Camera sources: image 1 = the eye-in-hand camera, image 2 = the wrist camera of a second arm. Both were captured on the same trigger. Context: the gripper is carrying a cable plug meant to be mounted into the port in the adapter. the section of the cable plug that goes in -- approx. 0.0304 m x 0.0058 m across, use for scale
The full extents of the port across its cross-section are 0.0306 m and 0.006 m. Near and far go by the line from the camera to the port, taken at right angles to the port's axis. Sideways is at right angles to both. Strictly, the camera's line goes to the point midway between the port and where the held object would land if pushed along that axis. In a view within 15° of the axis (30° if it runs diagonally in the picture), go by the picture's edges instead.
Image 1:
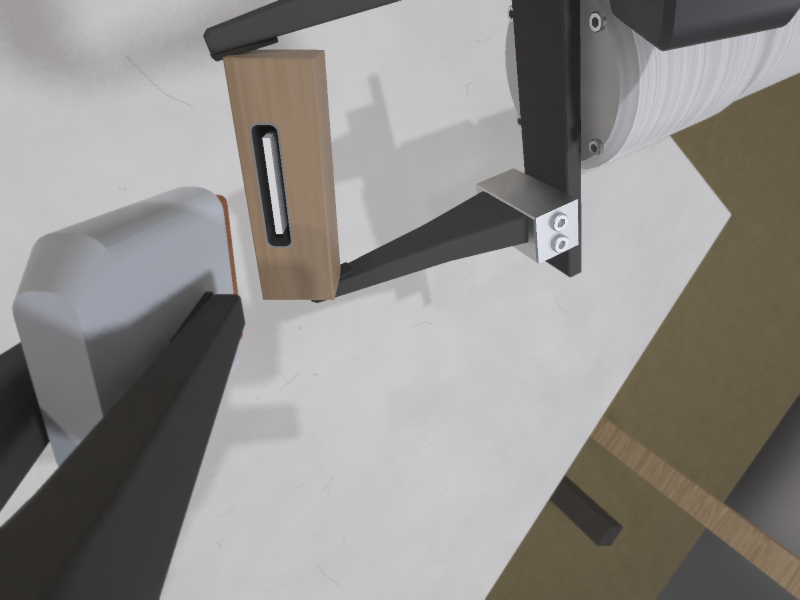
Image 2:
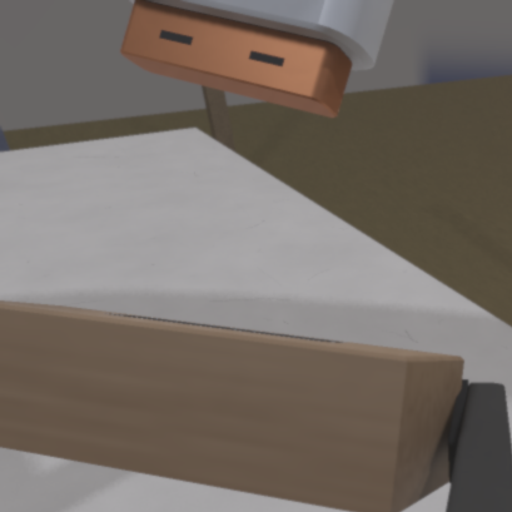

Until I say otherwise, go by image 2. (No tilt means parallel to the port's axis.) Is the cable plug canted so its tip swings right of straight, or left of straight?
Left

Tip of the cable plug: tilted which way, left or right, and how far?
10° to the left

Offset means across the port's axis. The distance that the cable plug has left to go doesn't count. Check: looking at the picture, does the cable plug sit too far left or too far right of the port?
Too far left

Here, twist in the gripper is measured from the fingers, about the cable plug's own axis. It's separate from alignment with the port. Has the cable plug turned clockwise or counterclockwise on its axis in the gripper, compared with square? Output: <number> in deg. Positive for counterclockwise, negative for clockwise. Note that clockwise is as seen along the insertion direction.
0

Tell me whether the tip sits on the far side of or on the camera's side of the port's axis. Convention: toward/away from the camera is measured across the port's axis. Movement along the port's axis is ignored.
far side

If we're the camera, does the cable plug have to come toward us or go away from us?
toward us

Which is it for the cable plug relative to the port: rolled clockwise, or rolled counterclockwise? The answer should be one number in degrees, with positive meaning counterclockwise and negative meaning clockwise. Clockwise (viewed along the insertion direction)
0

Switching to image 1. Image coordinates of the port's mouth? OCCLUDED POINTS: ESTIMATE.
(272, 189)

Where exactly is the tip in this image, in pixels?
(221, 270)

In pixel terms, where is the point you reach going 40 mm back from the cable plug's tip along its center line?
(97, 370)

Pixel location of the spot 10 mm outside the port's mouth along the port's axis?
(262, 204)

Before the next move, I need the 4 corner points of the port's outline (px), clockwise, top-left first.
(250, 124), (276, 125), (291, 246), (268, 246)

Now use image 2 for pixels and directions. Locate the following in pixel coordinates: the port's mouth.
(225, 328)

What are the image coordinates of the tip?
(227, 85)

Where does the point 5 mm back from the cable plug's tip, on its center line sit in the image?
(238, 48)

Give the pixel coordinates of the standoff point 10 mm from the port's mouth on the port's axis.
(232, 247)

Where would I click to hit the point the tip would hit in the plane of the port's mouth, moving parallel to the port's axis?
(204, 324)

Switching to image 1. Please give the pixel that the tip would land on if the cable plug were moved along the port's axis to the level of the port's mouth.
(260, 211)
